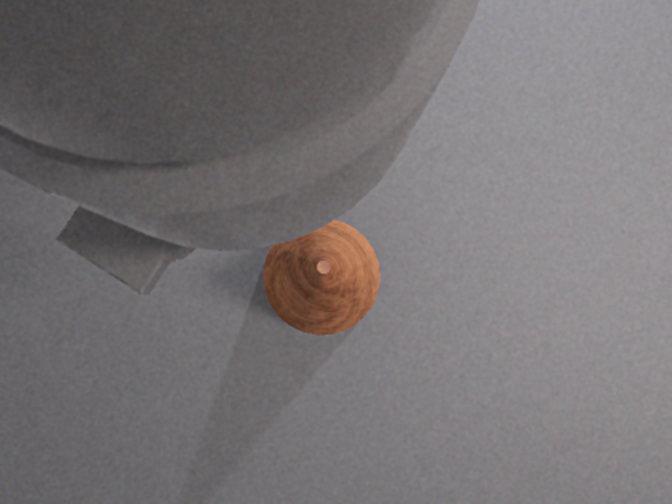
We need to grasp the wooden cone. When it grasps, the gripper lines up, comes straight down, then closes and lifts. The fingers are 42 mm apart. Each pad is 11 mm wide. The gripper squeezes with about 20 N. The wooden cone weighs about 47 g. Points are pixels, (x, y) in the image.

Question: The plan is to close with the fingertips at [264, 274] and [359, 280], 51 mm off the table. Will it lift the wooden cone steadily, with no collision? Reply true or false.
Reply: true
